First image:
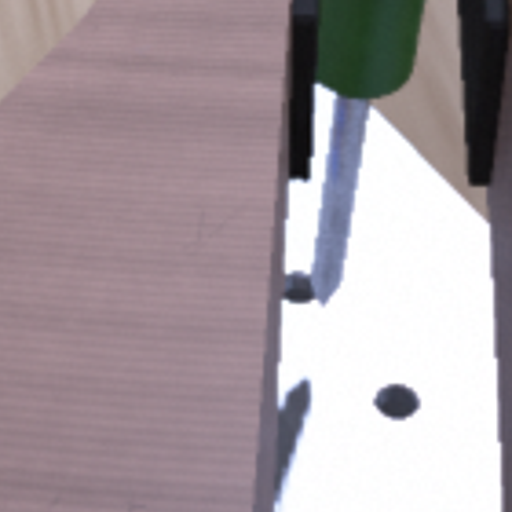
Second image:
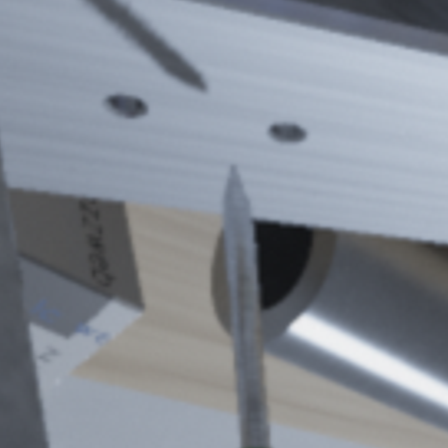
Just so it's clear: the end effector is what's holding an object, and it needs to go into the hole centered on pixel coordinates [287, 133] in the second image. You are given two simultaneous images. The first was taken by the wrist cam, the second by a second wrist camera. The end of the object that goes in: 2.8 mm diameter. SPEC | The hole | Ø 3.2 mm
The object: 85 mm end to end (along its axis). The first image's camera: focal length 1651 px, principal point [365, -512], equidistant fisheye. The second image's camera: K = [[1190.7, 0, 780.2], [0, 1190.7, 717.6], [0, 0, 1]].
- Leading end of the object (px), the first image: [322, 306]
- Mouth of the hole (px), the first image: [298, 287]
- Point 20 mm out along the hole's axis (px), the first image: [307, 145]
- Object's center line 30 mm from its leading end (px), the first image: [355, 78]
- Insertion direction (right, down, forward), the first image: [-0.06, 0.91, 0.42]
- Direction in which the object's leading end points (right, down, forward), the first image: [-0.10, 0.89, 0.45]
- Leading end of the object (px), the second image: [233, 165]
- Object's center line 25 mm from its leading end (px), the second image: [252, 404]
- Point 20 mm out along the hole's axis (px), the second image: [312, 315]
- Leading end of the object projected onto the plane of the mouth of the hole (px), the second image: [225, 112]
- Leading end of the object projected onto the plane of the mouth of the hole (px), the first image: [319, 343]
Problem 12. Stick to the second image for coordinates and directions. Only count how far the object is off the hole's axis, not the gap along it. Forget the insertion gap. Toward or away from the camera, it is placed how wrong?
Too much toward the camera
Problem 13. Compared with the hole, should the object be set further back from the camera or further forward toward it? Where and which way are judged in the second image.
Further back
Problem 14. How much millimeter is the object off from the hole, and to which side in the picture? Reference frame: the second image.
5.7 mm to the left
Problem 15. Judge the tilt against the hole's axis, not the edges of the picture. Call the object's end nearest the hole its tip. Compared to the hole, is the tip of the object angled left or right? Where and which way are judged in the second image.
Right.
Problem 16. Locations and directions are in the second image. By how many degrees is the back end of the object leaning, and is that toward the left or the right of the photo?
3°, toward the left.
